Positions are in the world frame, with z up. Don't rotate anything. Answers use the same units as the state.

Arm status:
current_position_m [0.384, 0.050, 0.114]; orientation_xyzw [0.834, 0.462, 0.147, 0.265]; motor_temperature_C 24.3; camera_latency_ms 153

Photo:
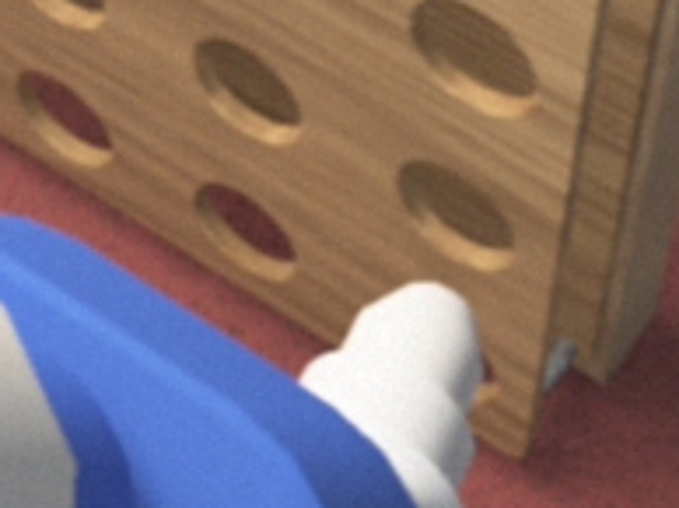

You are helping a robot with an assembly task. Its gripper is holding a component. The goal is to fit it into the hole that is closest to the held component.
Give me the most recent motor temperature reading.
24.3 C

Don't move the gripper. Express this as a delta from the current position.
[0.000, 0.000, 0.000]
